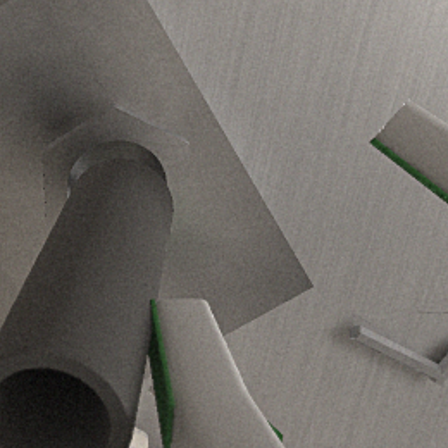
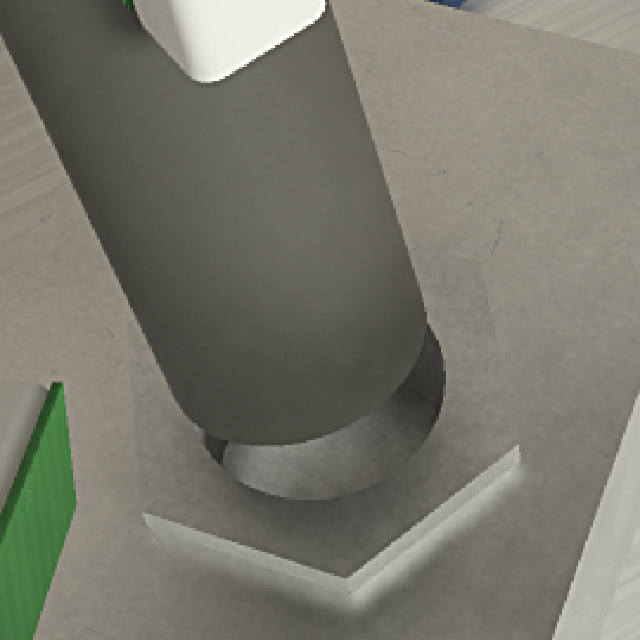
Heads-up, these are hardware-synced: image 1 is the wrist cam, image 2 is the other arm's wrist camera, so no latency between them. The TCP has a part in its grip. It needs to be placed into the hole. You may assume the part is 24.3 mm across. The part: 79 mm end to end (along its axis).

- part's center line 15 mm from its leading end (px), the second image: [251, 225]
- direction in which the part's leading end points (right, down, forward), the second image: [0.19, 0.70, 0.68]
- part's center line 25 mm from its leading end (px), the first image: [105, 254]
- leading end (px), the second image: [296, 339]
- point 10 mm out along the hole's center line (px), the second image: [305, 328]
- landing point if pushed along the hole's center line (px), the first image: [117, 193]
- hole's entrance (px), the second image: [317, 382]
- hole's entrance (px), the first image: [117, 188]
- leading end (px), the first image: [121, 207]

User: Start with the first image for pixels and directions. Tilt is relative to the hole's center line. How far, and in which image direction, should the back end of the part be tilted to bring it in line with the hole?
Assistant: 13° to the right

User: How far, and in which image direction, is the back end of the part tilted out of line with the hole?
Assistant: 13° to the left
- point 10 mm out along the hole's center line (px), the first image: [121, 204]

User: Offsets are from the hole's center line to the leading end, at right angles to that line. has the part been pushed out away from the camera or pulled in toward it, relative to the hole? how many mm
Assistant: pushed out away from the camera, 1 mm

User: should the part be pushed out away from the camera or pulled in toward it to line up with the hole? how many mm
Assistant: pulled in toward the camera, 1 mm
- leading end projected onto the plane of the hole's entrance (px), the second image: [308, 389]
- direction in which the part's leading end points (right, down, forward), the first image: [0.19, -0.41, 0.89]
